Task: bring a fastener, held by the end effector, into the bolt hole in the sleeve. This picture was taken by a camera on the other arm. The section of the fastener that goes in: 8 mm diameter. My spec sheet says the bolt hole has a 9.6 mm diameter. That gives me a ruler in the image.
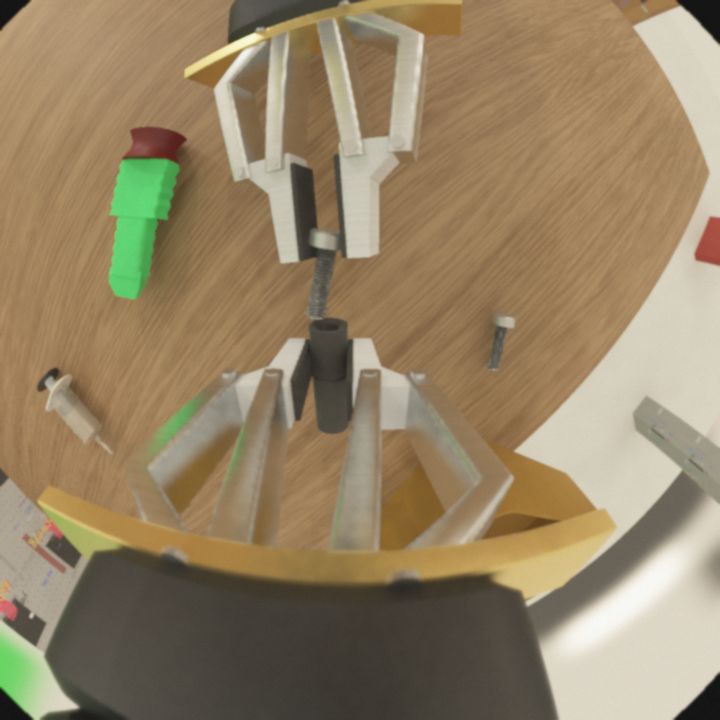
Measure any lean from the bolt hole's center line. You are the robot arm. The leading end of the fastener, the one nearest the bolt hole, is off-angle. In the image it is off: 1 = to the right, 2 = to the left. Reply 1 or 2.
2
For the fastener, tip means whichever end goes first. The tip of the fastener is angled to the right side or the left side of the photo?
It is angled to the left side.
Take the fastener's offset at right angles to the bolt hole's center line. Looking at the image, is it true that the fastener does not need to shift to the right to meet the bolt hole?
No
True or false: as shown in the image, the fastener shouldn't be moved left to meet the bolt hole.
True
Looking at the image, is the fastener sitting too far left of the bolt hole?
Yes
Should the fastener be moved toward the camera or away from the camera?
toward the camera
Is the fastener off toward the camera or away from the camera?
away from the camera
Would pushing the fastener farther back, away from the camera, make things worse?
Yes
